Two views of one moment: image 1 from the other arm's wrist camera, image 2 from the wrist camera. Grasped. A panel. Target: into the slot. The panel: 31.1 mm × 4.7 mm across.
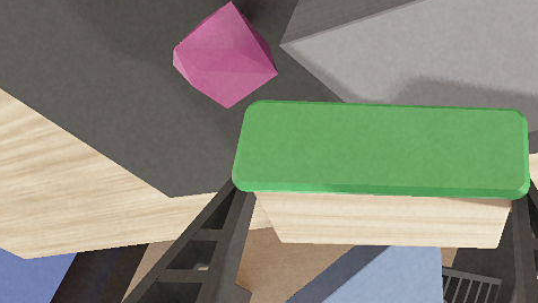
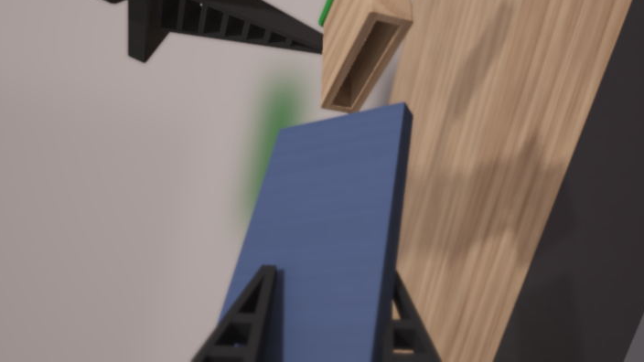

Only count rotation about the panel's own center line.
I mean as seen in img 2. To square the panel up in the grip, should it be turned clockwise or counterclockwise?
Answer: Clockwise
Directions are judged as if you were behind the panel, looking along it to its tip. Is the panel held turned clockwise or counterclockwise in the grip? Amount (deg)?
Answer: Counterclockwise, 28°
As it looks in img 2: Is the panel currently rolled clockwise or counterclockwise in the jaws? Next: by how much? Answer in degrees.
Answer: Counterclockwise, 28°
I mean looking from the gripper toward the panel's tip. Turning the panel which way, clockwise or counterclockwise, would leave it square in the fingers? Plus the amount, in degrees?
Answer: Clockwise, 28°
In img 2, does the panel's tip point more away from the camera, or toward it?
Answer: Away
